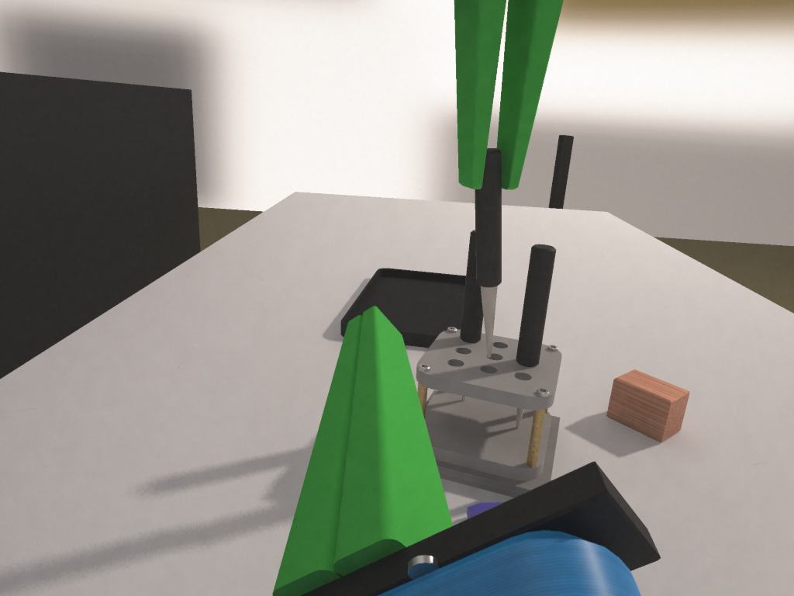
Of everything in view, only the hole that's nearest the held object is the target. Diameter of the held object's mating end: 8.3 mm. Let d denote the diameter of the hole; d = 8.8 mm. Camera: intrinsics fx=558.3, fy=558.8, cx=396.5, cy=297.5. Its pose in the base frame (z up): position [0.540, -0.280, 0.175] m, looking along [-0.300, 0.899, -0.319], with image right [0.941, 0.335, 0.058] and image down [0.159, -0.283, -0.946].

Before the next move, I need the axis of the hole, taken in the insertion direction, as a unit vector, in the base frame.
[0.00, 0.00, -1.00]
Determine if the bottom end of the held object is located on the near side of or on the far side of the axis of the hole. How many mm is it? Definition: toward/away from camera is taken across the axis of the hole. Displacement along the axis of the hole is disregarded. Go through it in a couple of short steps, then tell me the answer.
Bottom at (489, 356), hole at (488, 369)
Gap along the axis ≈ 6.8 mm
Pushed straight in, it lands at (488, 369)
Its miss has a component of 0.4 px to the far side
Scale that way ≈ 0.83 px/mm
Offset = 0.4 / 0.83 = 0.5 mm
So: far side, 0.5 mm
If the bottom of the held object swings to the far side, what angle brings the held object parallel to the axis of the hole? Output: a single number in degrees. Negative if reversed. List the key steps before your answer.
If it were straight, the held object would be seen about 66° from end-on
It's seen about 63° from end-on
Its top leans 66 - 63 = 3° to the near side, so its bottom points to the far side
So: -3
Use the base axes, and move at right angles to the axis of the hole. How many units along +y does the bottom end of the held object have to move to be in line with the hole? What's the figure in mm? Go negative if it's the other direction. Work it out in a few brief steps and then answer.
Move right ≈ 0.3 mm, along [0.99, 0.14, 0.00]
Move to the far side ≈ -0.5 mm, along [-0.14, 0.99, 0.00]
y: 0.3 × 0.14 + -0.5 × 0.99 = -0.5 mm
So: -0.5
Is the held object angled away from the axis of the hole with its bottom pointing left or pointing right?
right
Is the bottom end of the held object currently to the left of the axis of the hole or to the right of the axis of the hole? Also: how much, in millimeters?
left, 0.3 mm
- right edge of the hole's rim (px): (497, 370)
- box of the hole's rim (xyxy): [479, 365, 497, 373]
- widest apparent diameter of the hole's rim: 18 px
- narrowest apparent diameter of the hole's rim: 7 px
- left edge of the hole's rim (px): (479, 368)
